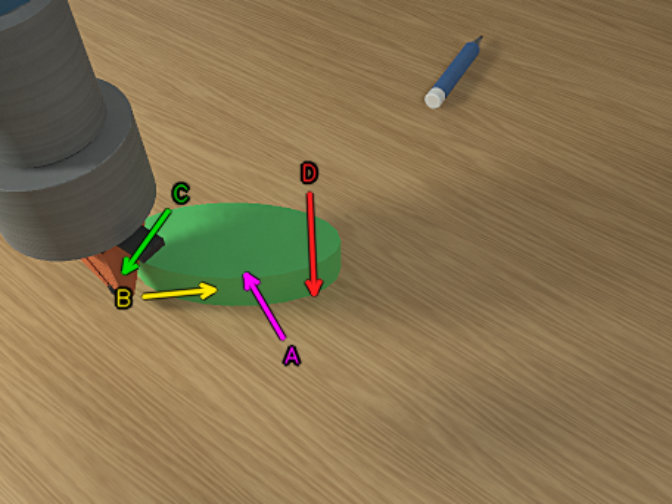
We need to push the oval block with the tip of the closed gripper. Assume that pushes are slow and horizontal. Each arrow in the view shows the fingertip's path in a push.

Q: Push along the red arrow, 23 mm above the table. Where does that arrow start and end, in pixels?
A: From [309, 193] to [314, 293]

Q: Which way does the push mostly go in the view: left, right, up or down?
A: down

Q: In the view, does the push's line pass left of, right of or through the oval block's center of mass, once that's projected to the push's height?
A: Right of it

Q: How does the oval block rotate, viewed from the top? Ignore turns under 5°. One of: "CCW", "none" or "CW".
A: CW
